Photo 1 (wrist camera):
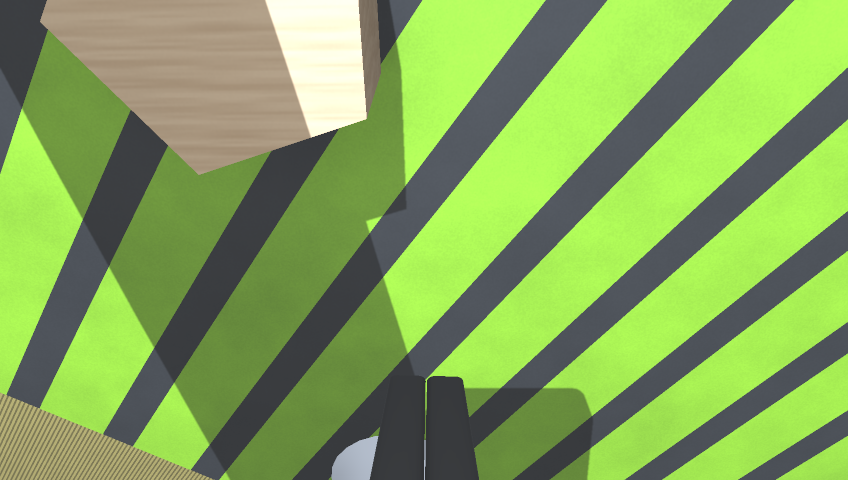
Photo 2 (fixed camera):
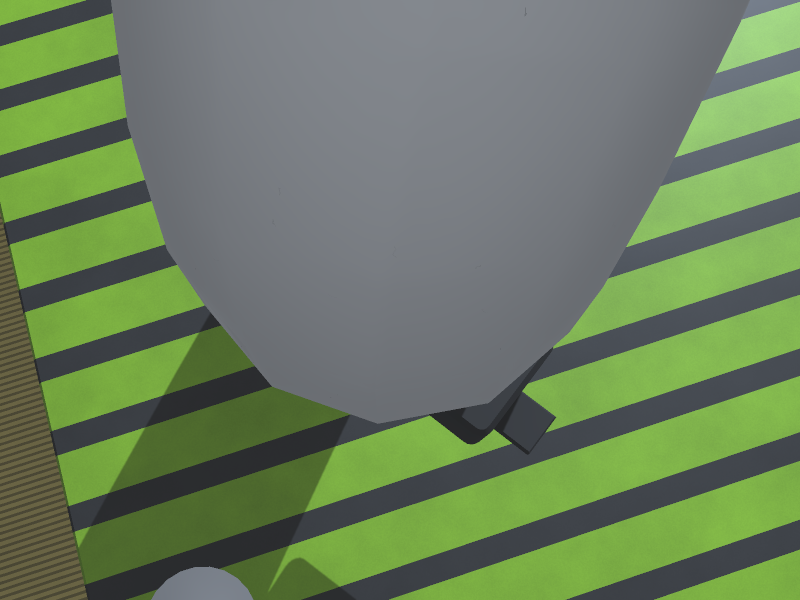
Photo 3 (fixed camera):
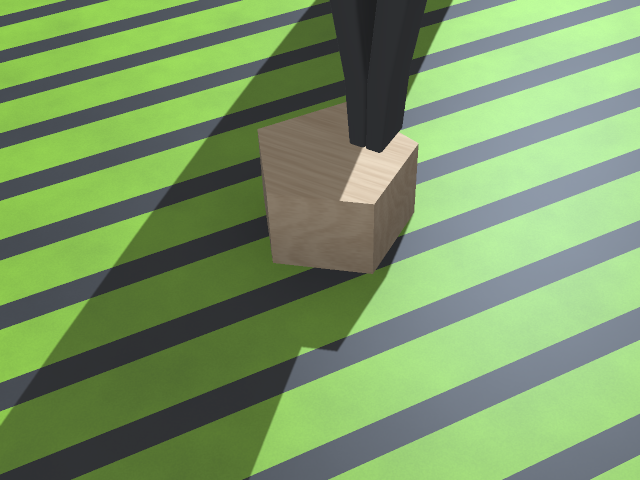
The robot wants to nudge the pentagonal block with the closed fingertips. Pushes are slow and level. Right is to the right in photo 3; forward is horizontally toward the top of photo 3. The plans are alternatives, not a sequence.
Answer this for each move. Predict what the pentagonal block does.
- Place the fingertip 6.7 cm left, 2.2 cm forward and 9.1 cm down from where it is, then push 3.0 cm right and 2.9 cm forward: It slides along with almost no turn.
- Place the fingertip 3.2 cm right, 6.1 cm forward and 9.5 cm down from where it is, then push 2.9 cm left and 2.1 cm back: It slides, and turns clockwise by about 15° (seen from above).
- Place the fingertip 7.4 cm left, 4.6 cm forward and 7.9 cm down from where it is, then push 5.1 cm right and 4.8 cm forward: It slides, and turns clockwise by about 40° (seen from above).
